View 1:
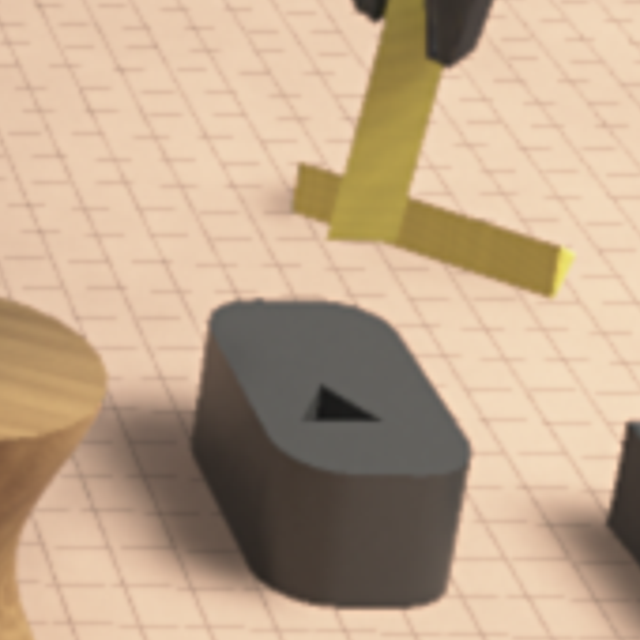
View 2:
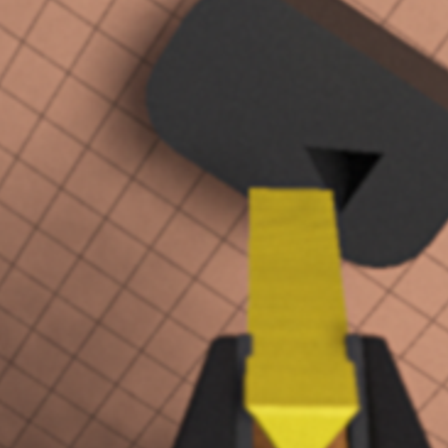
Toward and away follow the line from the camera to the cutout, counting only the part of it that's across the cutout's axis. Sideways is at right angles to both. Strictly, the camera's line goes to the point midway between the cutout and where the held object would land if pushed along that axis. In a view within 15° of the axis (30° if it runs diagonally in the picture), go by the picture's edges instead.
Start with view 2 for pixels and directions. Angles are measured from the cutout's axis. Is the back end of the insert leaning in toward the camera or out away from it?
away

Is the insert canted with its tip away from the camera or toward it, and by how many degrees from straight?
Tip toward the camera, 2°

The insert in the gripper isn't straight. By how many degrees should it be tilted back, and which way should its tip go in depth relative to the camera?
2°, tip away from the camera

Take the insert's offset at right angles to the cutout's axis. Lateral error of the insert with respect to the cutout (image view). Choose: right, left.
Left

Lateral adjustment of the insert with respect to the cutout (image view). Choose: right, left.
Right

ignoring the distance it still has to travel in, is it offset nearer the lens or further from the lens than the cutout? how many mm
nearer the lens, 3.2 mm

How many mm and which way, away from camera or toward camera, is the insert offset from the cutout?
3.2 mm toward the camera.

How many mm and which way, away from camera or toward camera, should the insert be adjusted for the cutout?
3.2 mm away from the camera.

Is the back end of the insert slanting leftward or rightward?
It slants rightward.

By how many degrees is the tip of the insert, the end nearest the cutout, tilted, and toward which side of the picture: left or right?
9° to the left
